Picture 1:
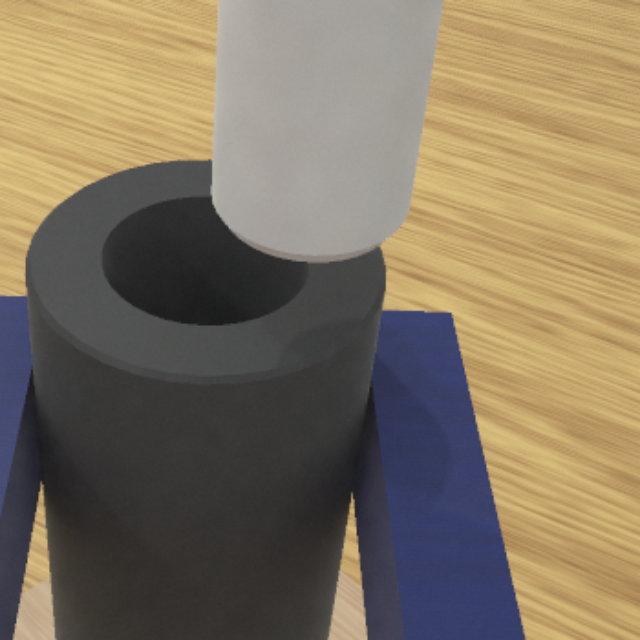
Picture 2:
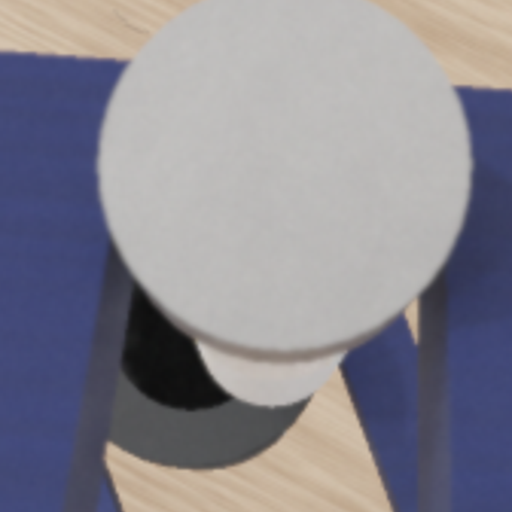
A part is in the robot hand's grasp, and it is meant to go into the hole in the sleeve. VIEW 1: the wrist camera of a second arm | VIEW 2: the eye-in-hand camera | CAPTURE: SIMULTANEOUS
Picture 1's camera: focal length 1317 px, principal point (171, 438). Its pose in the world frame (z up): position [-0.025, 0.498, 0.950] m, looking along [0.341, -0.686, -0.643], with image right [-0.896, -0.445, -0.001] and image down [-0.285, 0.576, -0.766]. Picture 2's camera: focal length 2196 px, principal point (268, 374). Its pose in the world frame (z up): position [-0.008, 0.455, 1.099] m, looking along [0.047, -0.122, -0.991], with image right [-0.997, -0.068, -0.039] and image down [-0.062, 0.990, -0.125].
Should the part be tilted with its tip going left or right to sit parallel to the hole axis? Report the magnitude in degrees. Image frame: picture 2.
0°

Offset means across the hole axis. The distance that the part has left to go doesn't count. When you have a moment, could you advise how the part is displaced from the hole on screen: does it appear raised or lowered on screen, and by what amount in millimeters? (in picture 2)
Lowered, 0.8 mm

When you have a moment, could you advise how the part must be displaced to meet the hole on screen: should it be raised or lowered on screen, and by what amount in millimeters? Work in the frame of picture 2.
Raised, 0.8 mm
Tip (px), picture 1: (309, 208)
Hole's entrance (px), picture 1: (205, 257)
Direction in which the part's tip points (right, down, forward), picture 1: [-0.01, 0.71, 0.71]
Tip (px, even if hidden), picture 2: (271, 334)
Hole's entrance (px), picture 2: (191, 330)
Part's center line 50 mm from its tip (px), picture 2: (275, 284)
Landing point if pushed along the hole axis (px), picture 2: (270, 339)
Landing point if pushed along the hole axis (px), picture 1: (300, 290)
